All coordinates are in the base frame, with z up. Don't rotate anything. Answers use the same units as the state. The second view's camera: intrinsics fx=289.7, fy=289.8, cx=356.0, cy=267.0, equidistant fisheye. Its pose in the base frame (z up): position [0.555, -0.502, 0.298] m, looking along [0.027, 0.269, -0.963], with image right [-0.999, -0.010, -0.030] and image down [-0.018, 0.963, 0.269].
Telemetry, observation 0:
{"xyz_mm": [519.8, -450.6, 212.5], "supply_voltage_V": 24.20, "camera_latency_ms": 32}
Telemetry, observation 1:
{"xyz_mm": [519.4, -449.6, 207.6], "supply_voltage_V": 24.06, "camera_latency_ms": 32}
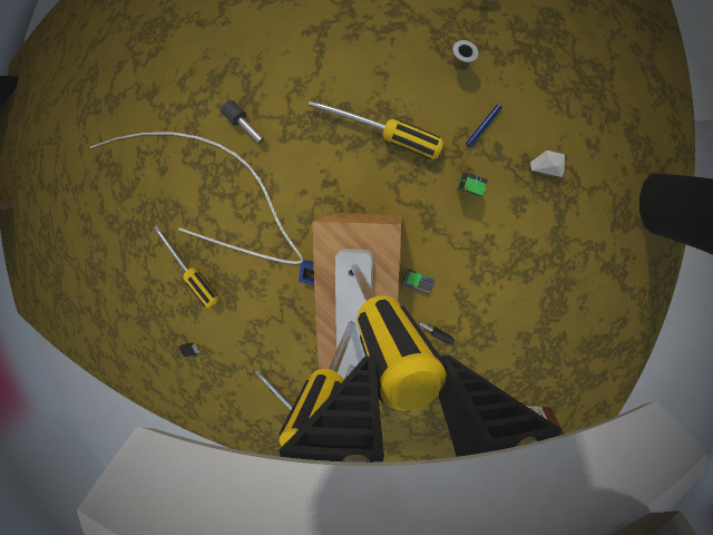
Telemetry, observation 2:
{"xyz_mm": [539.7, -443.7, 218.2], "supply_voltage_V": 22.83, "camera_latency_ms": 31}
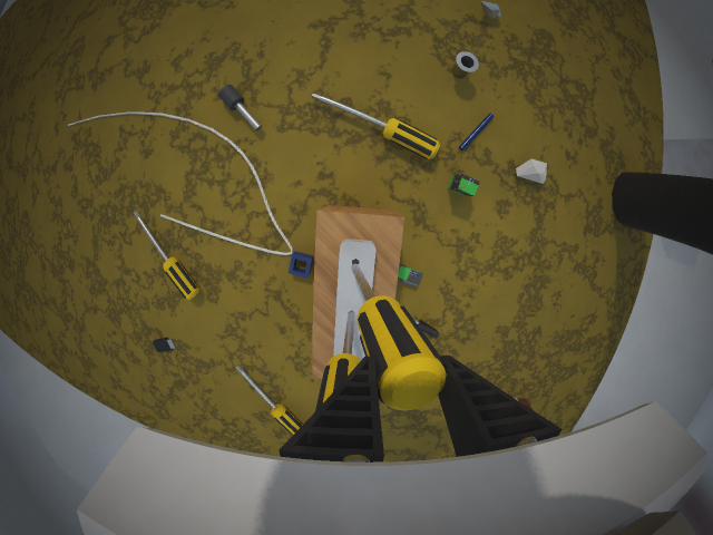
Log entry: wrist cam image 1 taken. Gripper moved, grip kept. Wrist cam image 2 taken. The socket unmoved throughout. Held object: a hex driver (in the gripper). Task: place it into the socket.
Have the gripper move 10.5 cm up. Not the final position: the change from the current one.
[0.0, 0.0, 105.0]

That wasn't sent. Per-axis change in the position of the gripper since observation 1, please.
[20.3, 5.9, 10.6]

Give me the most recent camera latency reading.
31 ms

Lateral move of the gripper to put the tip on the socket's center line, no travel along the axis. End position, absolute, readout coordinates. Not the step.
[539.7, -443.6, 218.2]
